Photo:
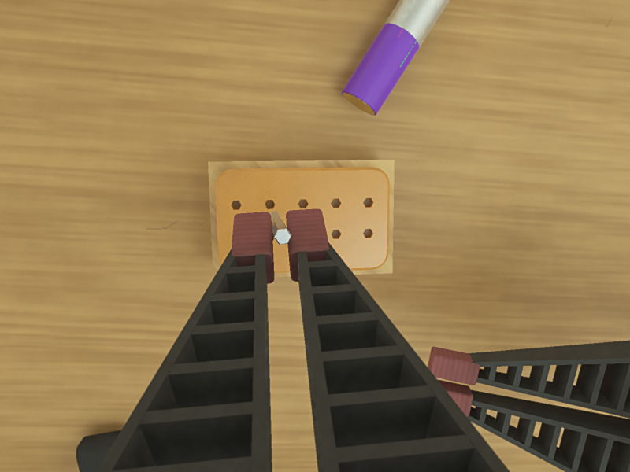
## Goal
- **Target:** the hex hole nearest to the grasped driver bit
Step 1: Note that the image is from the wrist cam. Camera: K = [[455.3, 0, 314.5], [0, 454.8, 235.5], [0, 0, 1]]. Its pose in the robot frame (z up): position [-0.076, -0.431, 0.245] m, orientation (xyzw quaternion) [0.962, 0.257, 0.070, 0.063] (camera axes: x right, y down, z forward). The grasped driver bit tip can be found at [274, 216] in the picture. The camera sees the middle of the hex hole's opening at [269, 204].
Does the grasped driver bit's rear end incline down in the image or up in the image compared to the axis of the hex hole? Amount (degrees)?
0.9° up

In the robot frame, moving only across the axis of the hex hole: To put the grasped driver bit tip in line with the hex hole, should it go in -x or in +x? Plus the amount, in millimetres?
0.3 mm -x

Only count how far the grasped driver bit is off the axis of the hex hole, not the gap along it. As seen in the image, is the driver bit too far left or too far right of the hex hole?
Too far right

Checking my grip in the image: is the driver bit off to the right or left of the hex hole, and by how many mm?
Right, 1.2 mm

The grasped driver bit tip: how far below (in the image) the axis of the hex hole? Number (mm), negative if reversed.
-1.5

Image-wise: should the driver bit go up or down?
Down

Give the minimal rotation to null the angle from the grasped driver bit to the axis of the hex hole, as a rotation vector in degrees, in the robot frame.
[2, -1, 0]

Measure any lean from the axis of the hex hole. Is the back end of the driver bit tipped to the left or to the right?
right

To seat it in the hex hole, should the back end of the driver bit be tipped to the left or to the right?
left

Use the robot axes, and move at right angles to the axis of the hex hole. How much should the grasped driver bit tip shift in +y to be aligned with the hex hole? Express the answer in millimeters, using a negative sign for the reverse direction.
-1.8

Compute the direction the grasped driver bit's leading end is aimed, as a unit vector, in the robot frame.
[-0.02, -0.03, -1.00]

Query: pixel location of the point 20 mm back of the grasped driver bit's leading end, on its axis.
[277, 223]

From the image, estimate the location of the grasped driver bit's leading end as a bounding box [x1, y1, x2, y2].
[268, 211, 280, 222]

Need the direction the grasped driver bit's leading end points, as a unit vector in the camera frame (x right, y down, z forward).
[-0.13, -0.14, 0.98]

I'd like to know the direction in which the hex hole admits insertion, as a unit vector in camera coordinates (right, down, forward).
[-0.10, -0.16, 0.98]
